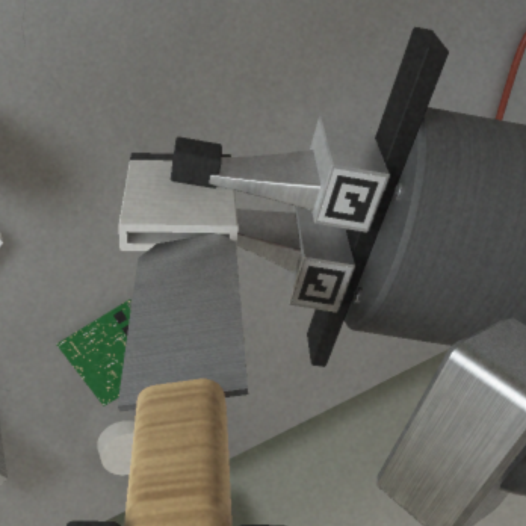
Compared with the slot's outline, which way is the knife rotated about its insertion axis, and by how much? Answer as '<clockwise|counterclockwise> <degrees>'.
counterclockwise 11
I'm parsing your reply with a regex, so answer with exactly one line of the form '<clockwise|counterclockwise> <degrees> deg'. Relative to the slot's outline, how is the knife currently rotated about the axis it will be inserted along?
counterclockwise 11 deg
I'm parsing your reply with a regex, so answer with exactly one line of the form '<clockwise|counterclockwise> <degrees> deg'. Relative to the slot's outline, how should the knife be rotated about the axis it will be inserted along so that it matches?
clockwise 11 deg
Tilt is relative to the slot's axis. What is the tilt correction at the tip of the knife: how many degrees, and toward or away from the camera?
2° toward the camera
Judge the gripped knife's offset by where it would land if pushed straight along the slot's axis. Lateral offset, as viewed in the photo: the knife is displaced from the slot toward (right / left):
Right
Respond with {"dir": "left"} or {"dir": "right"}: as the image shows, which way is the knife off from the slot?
{"dir": "right"}
